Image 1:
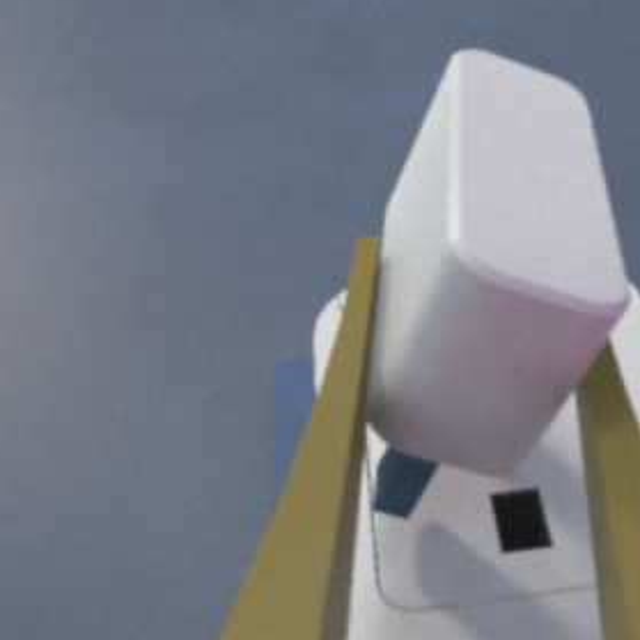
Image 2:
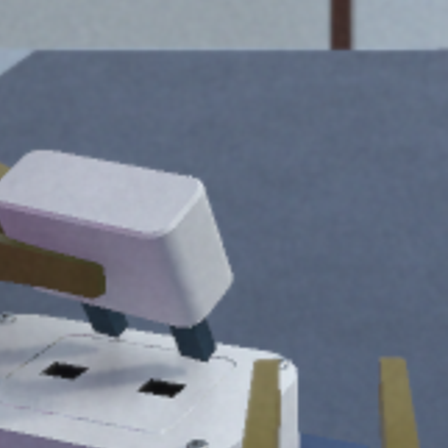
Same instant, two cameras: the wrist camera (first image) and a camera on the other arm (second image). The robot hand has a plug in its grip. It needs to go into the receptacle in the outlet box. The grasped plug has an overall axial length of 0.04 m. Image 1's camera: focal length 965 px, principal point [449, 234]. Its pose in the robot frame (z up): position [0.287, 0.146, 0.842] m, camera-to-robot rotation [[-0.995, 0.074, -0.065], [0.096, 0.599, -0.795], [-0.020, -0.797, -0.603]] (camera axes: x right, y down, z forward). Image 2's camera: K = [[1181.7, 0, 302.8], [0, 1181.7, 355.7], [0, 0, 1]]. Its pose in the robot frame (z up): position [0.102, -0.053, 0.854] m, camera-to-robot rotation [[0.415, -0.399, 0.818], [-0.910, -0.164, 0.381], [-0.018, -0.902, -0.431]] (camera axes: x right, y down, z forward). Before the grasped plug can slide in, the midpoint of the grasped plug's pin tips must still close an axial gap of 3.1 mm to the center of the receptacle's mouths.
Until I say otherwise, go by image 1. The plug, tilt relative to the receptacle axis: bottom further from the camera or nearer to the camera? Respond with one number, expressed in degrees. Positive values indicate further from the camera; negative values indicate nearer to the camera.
-1

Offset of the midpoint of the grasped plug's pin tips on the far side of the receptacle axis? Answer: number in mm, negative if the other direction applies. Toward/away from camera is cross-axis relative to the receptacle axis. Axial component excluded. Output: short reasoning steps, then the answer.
Image 1: bottom at [395, 421], receptacle at [503, 444]
Image 2: bottom at [154, 341], receptacle at [112, 379]
Let g be the gap along the axis, d the offset away from image 1's camera, and s the offset to the right in image 1
s ≈ -12.8 mm
In image 1 it looks 2.3 mm out along the axis: 0.65 g + 0.76 d + 0.06 s = 2.3
In image 2 it looks 6.7 mm out along the axis: 0.9 g - 0.28 d - 0.34 s = 6.7
Solving: g = 3.1 mm, d = 1.4 mm
Answer: 1.4

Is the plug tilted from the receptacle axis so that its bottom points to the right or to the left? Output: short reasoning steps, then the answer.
Bottom at [395, 421]
30 mm back along its center line: [493, 232]
If it were straight, that would be at [380, 219]
The difference has a component of 113.0 px to the right
At about 9.8 px/mm, that's 113.0 / 9.8 = 11.5 mm
Its upper end leans asin(11.5 / 30) = 23° that way, so its bottom points to the left
Answer: Left

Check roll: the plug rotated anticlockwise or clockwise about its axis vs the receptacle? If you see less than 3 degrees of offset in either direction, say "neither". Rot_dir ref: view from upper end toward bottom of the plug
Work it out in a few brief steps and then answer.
Across its bottom, its midline runs from [380, 416] to [411, 425]
Matched to the receptacle, that would run from [380, 418] to [411, 423]
So it's rolled about 8° clockwise
Answer: Clockwise

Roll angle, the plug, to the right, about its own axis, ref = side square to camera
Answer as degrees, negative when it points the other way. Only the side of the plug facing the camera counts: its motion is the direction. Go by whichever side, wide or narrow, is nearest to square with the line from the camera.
17

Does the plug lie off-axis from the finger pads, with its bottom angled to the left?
Yes
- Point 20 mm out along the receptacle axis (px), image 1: [505, 321]
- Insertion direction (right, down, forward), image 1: [0.02, 0.80, 0.60]
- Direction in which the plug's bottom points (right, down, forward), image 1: [-0.37, 0.75, 0.55]
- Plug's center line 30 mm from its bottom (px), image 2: [109, 230]
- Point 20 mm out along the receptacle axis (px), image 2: [103, 284]
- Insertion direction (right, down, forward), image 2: [0.02, 0.90, 0.43]
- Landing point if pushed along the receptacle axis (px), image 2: [156, 355]
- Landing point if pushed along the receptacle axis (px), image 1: [397, 438]

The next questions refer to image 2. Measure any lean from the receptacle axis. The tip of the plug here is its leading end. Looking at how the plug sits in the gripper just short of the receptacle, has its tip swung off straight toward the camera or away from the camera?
Its tip has swung 18° away from the camera.

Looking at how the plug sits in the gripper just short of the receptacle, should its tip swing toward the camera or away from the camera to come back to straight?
Its tip should swing 18° toward the camera.
